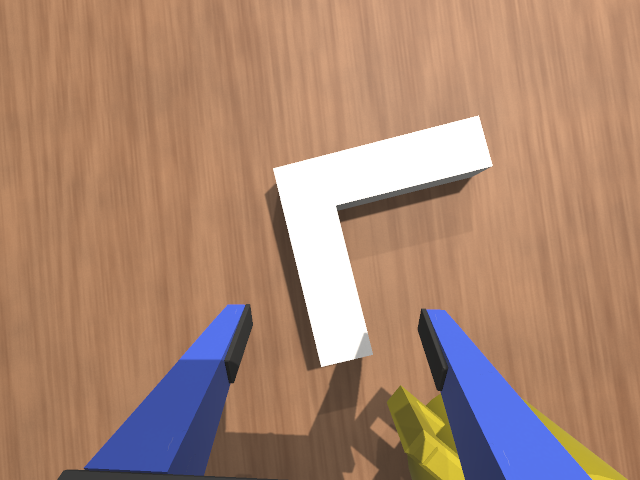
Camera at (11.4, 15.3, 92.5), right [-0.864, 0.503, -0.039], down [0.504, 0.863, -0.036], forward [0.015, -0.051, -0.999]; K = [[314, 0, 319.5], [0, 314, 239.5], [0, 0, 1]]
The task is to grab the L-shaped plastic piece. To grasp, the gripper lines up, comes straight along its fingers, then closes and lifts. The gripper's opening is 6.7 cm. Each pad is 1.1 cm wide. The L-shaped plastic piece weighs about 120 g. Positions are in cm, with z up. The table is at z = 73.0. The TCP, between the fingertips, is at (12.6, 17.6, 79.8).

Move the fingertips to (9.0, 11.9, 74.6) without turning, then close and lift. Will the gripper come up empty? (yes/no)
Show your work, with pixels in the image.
Open fingertips: (280, 178) and (398, 179)
Their height above the table: 1.6 cm
Way in: a finger hits the L-shaped plastic piece at (278, 189).
Answer: yes
